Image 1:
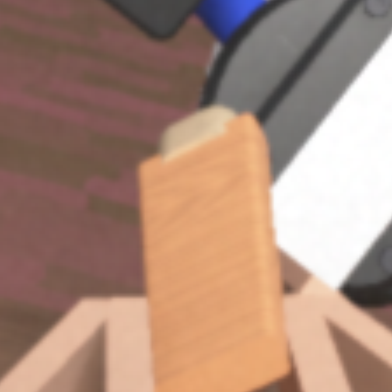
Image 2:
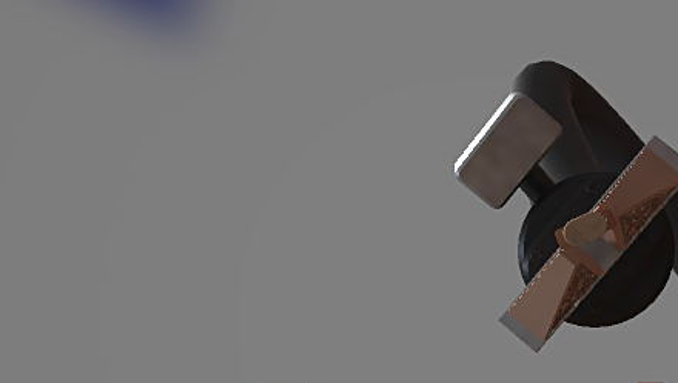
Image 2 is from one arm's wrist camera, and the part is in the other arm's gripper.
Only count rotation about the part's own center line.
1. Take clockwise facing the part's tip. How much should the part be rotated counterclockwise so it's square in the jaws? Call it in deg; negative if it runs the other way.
27
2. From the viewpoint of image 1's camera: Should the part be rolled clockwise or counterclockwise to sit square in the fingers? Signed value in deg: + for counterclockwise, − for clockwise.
-27
